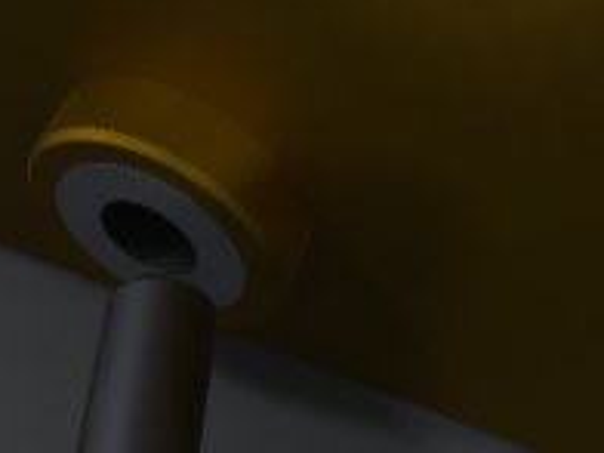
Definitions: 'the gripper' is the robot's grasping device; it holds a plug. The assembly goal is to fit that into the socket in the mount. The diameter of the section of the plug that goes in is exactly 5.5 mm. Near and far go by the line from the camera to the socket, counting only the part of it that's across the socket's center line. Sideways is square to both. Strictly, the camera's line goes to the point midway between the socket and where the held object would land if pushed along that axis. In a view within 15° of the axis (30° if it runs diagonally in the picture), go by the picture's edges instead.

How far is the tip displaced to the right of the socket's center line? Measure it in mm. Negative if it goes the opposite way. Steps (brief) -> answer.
Tip at (165, 295), socket at (149, 237)
Gap along the axis ≈ 2.9 mm
Pushed straight in, it lands at (193, 242)
Its miss has a component of 41.4 px to the right
Scale that way ≈ 19.46 px/mm
Offset = 41.4 / 19.46 = 2.1 mm
So: 2.1

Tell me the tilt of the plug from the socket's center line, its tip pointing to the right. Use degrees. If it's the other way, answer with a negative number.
-18

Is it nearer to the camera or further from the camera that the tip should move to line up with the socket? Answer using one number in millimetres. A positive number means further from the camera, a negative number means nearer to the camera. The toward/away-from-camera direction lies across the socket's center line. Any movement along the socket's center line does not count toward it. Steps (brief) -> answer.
Tip at (165, 295), socket at (149, 237)
Gap along the axis ≈ 2.9 mm
Pushed straight in, it lands at (193, 242)
Its miss has a component of 19.2 px nearer to the camera
Scale that way ≈ 9.52 px/mm
Offset = 19.2 / 9.52 = 2.0 mm
So: 2.0

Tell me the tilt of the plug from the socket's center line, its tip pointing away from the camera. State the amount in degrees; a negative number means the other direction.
9
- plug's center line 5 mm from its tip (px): (146, 401)
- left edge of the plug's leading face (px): (128, 286)
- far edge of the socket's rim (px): (136, 260)
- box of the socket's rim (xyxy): [100, 199, 198, 274]
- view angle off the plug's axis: 59°
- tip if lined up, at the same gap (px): (119, 289)
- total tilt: 20°
